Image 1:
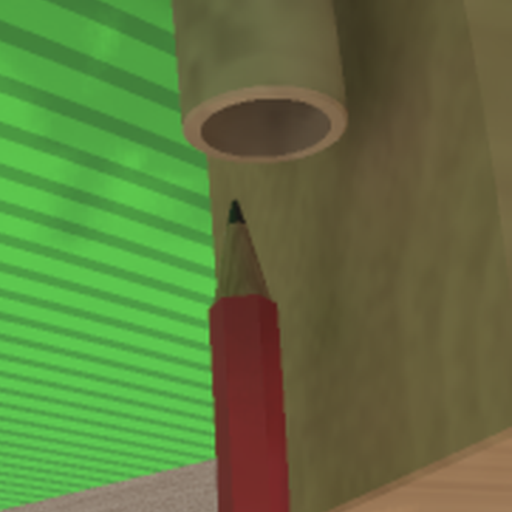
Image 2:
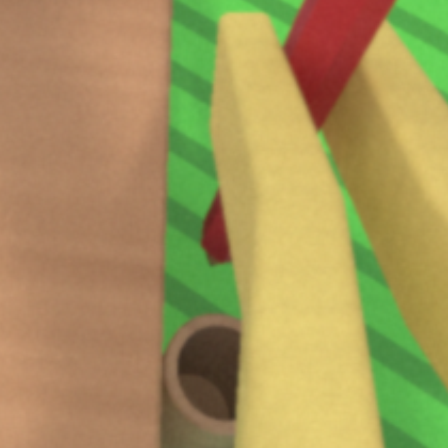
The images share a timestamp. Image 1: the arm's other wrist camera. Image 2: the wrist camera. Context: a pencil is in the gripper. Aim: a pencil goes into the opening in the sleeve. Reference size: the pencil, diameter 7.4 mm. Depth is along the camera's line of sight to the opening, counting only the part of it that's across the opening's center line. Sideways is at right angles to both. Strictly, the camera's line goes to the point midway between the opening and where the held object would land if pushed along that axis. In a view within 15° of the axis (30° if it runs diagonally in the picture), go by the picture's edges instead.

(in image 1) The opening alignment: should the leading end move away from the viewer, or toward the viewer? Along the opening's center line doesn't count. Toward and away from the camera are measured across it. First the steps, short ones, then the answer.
Image 1: leading end at [234, 201], opening at [265, 129]
Image 2: leading end at [211, 263], opening at [221, 372]
Let g be the gap along the axis, d the offset away from image 1's camera, and s the offset to the right in image 1
s ≈ -3.9 mm
In image 1 it looks 7.5 mm out along the axis: 0.89 g + 0.45 d + 0.01 s = 7.5
In image 2 it looks -10.0 mm across the axis (right is positive): -0.84 d - 0.55 s = -10.0
Solving: g = 1.2 mm, d = 14.5 mm
Answer: toward
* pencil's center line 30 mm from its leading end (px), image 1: [252, 474]
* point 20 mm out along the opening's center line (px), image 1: [282, 322]
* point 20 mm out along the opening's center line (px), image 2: [246, 337]
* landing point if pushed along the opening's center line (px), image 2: [209, 266]
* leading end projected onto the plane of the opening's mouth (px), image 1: [233, 191]
